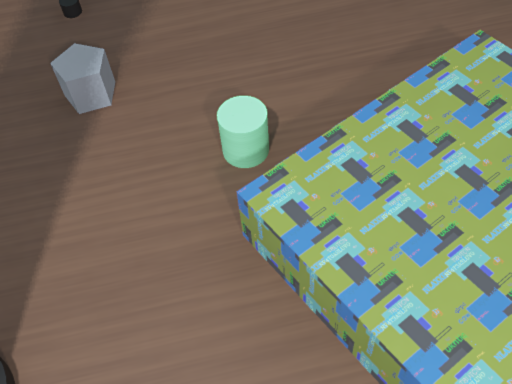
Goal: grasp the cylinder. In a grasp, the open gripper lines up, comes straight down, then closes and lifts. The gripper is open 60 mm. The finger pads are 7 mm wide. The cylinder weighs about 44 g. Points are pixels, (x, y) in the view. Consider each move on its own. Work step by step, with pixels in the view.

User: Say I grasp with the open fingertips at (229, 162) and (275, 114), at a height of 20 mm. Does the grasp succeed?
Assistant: Way in: clear.
The fingers overlap it by 23 mm from their tips.
Width at the pads: 36 mm
Once gripped, the pads press on it about 10° from head-on.
Weight: about 44 g
Center of mass: (244, 132), 8 mm horizontally from the middle of where it's gripped
The pads can hold that.
Answer: Yes.

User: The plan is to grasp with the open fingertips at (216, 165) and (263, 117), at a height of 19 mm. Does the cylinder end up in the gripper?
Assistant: Way in: clear.
The fingers overlap it by 24 mm from their tips.
Width at the pads: 38 mm
Once gripped, the pads press on it head-on.
Weight: about 44 g
Center of mass: (244, 132), 1 mm horizontally from the middle of where it's gripped
The pads can hold that.
Answer: Yes.
